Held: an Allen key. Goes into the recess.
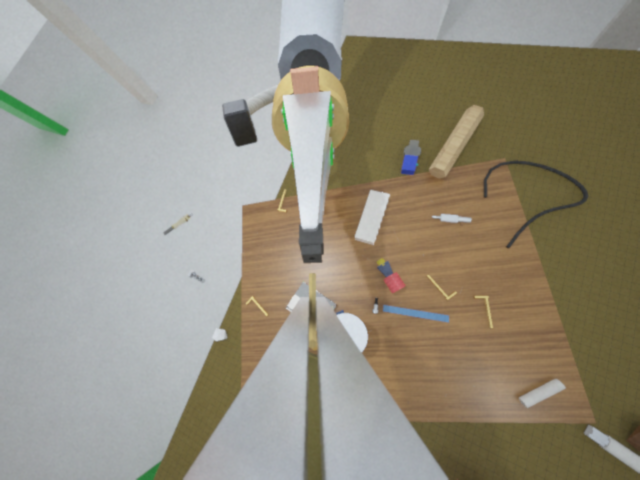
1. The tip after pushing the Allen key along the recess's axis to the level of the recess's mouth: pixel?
[312, 255]
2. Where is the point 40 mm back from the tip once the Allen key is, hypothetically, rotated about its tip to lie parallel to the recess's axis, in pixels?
[313, 341]
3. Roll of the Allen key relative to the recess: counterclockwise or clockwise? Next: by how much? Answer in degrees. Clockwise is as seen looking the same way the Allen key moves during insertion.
Hard to tell from this view: somewhere between 38° clockwise and 24° counterclockwise. A closer look or another angle would help.
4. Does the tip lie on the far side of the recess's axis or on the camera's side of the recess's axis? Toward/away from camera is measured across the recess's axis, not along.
Camera's side
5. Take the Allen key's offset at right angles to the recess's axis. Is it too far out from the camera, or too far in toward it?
Too far in toward the camera, 5.6 mm.
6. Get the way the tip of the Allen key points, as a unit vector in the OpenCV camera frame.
[0.00, -0.89, 0.46]
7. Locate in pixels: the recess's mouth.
[312, 258]
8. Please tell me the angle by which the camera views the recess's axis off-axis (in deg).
63°
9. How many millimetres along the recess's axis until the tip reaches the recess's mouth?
13.5 mm
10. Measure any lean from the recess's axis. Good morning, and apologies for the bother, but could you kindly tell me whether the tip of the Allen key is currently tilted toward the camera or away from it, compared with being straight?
Toward
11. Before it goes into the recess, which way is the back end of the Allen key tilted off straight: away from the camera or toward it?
The back end is tilted 3° away from the camera.
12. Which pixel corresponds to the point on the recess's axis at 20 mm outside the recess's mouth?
[312, 286]
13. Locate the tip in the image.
[312, 273]
